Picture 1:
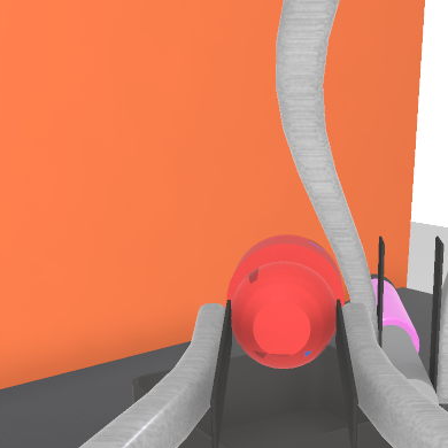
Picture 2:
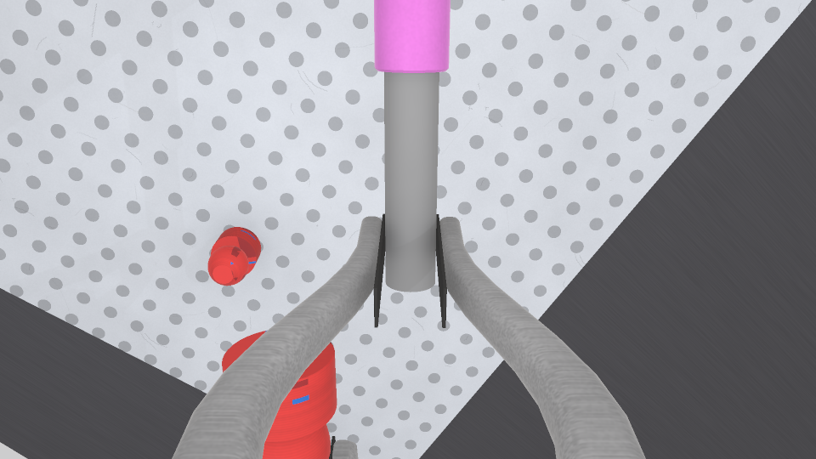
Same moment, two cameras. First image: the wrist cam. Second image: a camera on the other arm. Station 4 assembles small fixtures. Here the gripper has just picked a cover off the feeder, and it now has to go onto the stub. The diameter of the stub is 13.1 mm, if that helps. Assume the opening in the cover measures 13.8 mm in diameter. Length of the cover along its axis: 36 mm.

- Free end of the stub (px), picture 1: (410, 405)
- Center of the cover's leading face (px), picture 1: (287, 288)
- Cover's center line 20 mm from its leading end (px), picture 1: (284, 308)
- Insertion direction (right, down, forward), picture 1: [0.03, -0.22, 0.98]
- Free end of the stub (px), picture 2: (410, 282)
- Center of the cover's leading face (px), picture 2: (279, 353)
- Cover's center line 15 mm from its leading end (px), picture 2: (283, 411)
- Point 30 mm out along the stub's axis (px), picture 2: (409, 380)
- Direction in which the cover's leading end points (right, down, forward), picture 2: [0.00, -0.95, -0.33]
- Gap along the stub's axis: 5.1 mm
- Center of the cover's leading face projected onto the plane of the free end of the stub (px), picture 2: (277, 333)
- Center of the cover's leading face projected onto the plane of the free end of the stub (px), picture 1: (288, 284)
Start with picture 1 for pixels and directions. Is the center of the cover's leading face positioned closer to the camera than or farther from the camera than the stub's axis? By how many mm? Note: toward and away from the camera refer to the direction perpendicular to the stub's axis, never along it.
33.6 mm closer
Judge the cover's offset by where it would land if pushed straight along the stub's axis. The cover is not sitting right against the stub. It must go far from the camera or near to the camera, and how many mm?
Far from the camera, by 33.6 mm.
